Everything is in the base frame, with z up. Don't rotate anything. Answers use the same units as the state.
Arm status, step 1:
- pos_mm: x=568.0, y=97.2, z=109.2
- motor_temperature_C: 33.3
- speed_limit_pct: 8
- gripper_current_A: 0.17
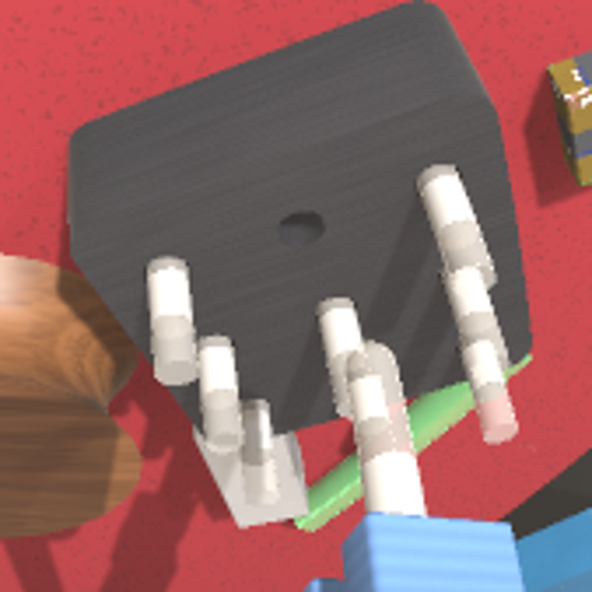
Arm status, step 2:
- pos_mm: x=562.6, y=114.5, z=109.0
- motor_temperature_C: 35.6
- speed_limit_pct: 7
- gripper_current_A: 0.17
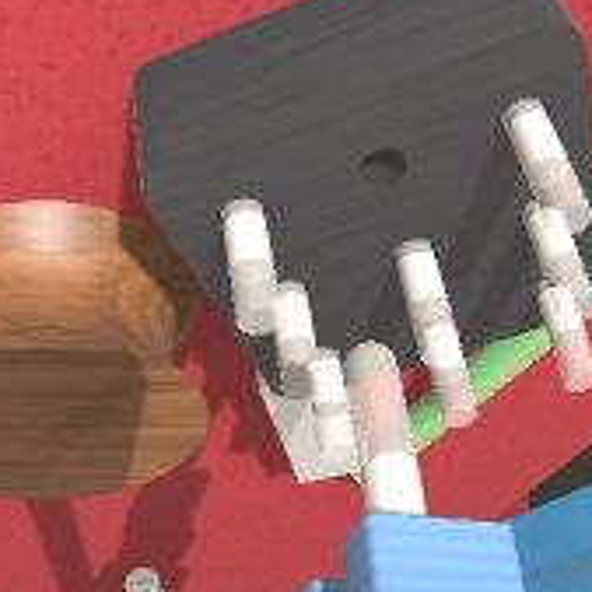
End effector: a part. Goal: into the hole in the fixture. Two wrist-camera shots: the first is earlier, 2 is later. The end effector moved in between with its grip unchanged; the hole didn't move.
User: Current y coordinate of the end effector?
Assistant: 114.5 mm

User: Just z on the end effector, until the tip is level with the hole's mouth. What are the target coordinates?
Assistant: x=562.6, y=114.5, z=67.7

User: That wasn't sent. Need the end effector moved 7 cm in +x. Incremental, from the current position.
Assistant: x=70.0, y=0.0, z=0.0
